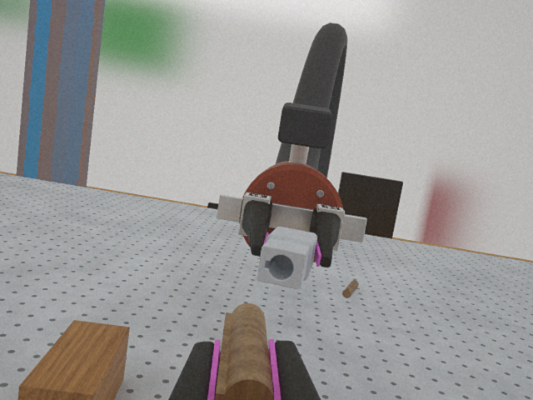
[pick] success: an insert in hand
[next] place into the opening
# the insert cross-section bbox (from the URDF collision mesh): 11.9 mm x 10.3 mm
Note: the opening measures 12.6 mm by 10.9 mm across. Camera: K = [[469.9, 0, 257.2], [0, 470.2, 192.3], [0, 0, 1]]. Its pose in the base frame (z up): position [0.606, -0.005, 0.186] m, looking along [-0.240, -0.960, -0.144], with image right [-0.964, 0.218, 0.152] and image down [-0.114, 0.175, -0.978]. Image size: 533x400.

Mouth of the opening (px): (280, 267)
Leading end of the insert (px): (247, 319)
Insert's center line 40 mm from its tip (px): (248, 387)
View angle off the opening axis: 17°
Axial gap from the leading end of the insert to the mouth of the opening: 63.5 mm
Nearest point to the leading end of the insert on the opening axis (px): (247, 319)
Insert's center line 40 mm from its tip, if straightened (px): (205, 385)
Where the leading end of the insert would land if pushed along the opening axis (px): (281, 267)

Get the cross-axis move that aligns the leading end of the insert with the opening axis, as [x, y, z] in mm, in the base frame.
[0.1, -0.1, 0.1]

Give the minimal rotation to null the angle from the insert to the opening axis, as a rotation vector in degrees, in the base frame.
[-2, 1, -13]

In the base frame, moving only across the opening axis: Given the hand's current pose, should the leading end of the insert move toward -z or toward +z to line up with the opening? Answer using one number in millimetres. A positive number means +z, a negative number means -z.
0.1

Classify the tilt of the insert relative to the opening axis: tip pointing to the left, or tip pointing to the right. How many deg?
Left, 13°

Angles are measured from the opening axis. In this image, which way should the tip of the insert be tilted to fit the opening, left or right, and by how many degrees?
Right, 13 degrees

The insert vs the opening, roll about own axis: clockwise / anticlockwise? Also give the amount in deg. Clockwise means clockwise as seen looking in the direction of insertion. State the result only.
0°
